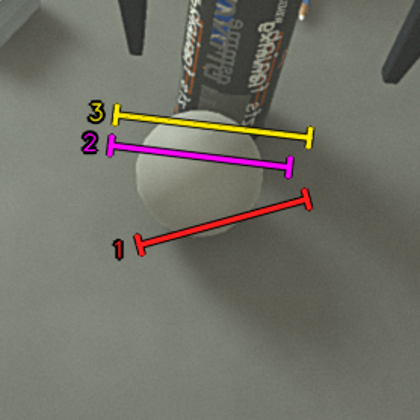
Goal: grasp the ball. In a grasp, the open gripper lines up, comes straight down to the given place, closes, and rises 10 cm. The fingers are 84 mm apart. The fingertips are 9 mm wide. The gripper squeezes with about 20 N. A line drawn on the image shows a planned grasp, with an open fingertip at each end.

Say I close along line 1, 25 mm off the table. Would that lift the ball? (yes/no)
no
